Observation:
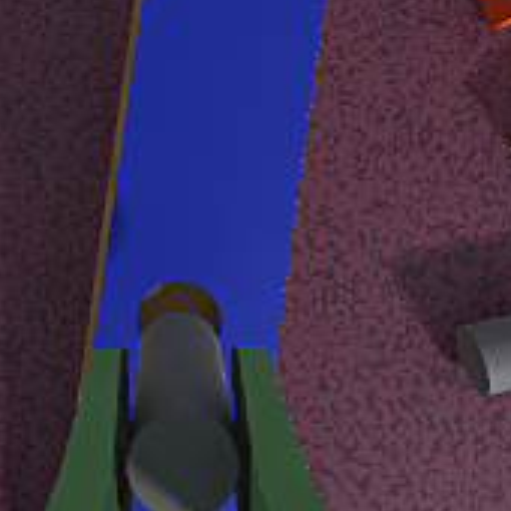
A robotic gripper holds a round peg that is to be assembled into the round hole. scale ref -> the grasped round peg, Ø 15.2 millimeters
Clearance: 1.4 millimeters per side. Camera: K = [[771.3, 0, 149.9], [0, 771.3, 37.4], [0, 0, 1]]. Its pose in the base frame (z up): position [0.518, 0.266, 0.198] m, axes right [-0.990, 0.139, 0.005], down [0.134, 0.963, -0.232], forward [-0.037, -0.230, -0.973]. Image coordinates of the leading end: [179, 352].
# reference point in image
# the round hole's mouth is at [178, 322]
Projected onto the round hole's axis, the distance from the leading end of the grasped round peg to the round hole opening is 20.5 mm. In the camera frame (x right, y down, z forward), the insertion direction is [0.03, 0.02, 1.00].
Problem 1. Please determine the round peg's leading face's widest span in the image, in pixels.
83 px
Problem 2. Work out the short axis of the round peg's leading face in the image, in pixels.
81 px
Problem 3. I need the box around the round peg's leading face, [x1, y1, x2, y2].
[138, 311, 220, 393]
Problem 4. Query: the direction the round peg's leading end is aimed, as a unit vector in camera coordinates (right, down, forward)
[0.02, 0.00, 1.00]
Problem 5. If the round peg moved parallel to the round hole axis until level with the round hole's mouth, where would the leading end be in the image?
[178, 314]
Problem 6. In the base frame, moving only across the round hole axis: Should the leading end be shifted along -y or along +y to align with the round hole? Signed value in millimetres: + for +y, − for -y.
+1.6
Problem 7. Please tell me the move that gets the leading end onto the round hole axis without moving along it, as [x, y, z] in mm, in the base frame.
[0.1, 1.6, -0.4]
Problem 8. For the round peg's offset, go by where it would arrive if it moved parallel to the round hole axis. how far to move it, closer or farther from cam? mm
farther, 1.7 mm
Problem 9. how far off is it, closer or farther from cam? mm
closer, 1.7 mm
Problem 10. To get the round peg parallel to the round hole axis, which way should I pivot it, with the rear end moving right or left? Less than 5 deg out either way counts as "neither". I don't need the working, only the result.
neither
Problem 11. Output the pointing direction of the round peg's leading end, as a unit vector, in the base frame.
[-0.06, -0.23, -0.97]
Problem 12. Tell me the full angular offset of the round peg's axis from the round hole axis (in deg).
1.1 deg
